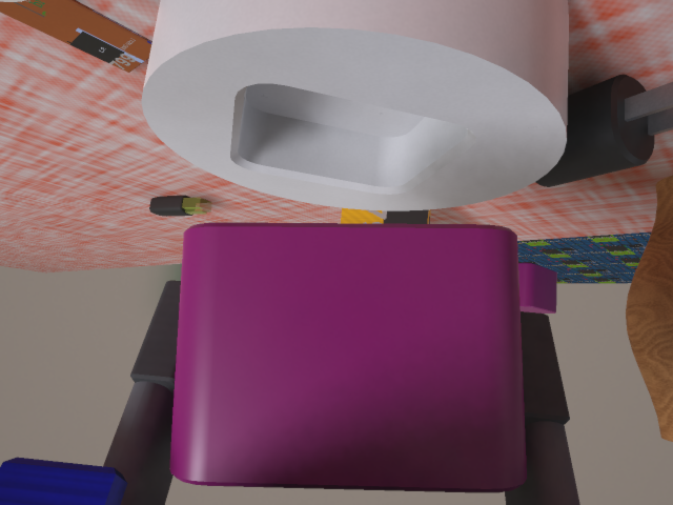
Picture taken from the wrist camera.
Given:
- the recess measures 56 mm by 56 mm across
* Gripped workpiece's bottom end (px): [349, 249]
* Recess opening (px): [339, 152]
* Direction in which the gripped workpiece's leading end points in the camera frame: [0.01, -0.99, 0.14]
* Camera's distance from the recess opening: 13.9 cm
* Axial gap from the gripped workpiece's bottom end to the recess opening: 33.5 mm
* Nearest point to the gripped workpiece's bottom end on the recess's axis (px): [326, 268]
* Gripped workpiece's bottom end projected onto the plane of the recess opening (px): [364, 99]
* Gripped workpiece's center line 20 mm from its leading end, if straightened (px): [339, 347]

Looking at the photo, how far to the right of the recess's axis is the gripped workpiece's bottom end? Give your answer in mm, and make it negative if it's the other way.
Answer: 4.8

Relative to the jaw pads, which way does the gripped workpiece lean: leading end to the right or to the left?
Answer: Left

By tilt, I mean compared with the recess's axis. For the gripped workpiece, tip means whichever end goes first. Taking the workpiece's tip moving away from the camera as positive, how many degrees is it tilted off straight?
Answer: -2°

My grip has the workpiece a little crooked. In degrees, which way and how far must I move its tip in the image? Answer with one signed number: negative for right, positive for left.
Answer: -5°

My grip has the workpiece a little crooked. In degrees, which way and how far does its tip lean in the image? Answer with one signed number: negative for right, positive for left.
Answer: 5°

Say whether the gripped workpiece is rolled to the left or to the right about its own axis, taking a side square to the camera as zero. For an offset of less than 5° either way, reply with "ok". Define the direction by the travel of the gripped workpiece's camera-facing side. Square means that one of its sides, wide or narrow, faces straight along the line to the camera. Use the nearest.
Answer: ok

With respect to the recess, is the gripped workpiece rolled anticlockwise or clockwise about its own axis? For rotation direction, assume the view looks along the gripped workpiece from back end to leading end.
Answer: Anticlockwise

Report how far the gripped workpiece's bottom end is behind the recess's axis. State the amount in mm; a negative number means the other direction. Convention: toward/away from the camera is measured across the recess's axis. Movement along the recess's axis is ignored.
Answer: -31.1
